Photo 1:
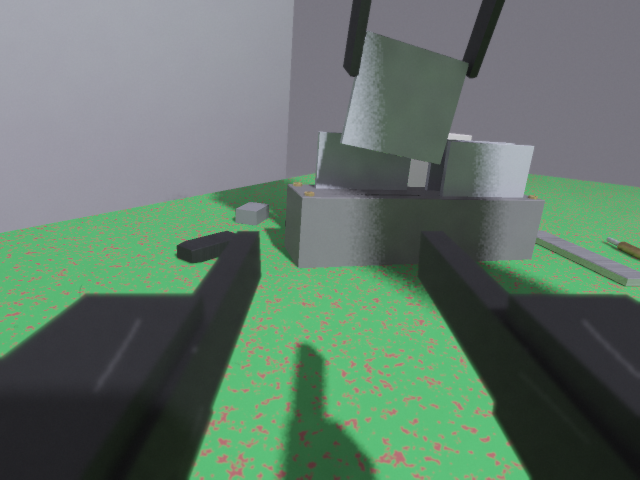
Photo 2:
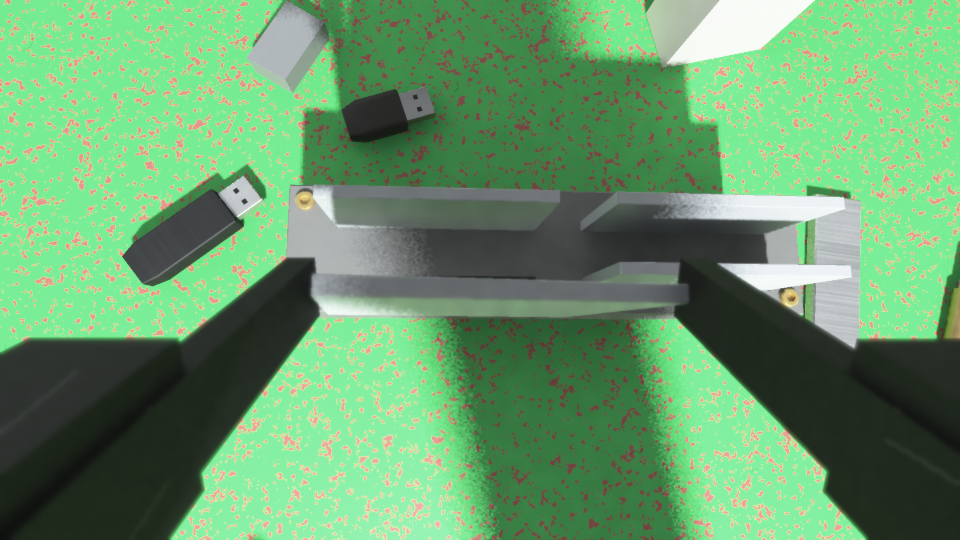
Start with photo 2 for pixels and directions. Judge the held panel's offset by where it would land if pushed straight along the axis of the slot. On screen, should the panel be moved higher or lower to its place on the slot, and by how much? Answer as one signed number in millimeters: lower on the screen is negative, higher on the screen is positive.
+10.5 mm
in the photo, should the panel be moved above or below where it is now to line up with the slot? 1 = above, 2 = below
1
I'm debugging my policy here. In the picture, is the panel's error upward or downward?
Downward
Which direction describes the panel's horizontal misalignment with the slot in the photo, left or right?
Right
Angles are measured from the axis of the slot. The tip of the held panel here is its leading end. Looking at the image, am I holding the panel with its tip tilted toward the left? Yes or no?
Yes
